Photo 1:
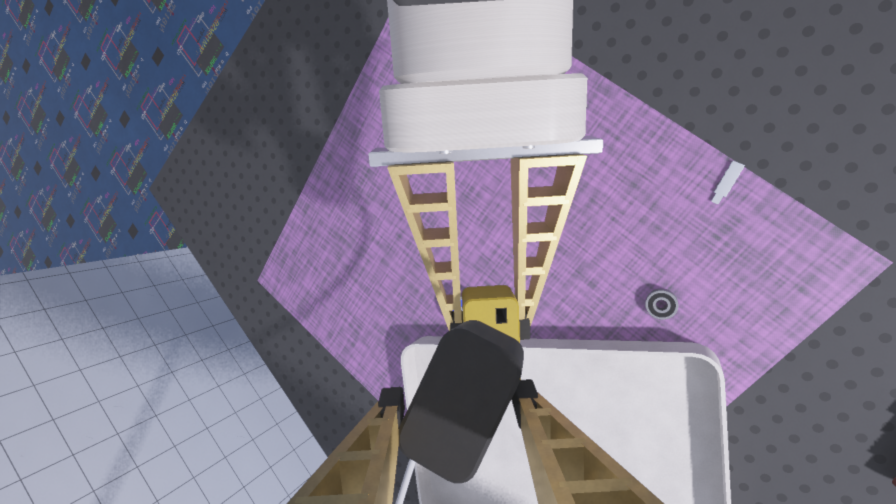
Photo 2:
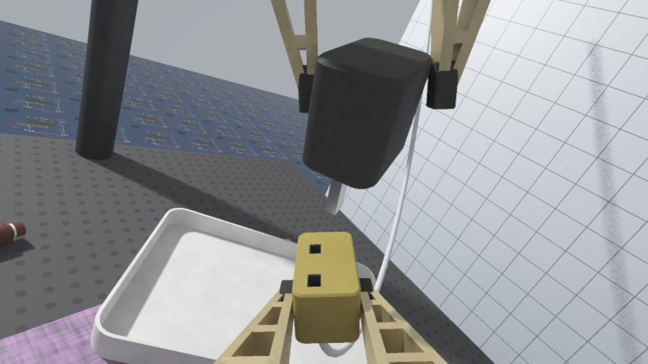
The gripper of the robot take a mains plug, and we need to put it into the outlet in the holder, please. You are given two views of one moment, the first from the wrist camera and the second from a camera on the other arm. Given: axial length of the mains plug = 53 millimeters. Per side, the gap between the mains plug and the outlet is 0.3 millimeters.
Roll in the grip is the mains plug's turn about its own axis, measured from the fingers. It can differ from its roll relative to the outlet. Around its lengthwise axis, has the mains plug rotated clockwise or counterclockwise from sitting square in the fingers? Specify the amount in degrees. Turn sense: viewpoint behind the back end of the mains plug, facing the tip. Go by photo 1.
29 degrees clockwise
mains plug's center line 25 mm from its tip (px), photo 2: (360, 138)
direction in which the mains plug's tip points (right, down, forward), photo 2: [-0.16, 0.80, 0.58]
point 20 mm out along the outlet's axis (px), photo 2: (313, 220)

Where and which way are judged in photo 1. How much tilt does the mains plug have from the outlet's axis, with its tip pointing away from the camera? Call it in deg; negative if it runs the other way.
16
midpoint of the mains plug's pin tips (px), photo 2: (346, 194)
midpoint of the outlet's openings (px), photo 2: (314, 263)
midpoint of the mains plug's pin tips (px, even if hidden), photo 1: (479, 371)
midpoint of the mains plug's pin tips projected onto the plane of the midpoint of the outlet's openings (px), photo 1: (474, 342)

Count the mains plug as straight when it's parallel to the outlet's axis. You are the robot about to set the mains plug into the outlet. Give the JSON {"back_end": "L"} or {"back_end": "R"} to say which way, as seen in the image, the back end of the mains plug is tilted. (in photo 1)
{"back_end": "L"}
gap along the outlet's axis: 30.3 mm
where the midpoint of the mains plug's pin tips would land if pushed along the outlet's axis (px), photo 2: (345, 260)
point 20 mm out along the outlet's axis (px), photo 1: (507, 355)

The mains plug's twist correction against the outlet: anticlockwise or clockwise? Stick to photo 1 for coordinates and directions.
The twist correction is anticlockwise.

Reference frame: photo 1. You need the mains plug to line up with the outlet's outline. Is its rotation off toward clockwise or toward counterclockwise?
It's off toward clockwise.
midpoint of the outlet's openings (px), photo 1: (502, 338)

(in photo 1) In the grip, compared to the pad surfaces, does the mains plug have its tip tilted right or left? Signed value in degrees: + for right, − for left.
10
